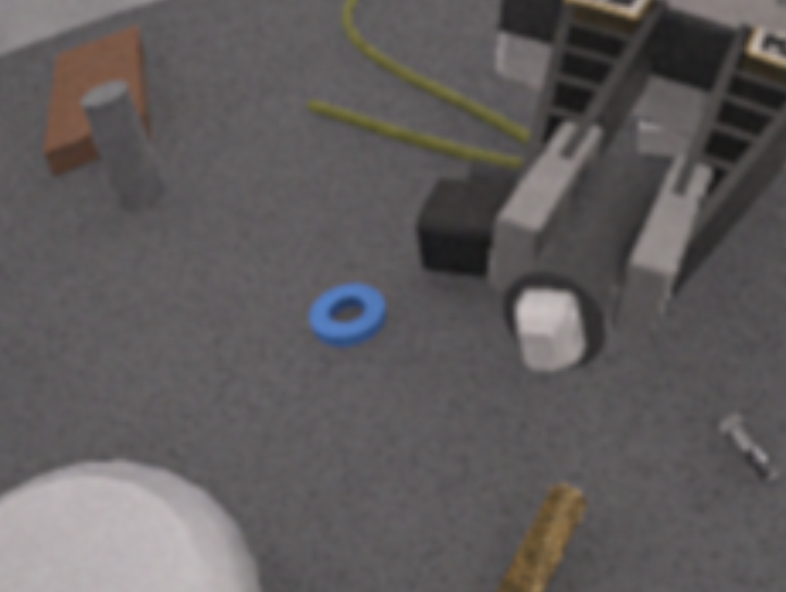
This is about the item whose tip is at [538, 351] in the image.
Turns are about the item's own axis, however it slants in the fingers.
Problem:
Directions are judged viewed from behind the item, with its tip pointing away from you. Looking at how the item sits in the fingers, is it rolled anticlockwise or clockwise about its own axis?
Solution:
clockwise
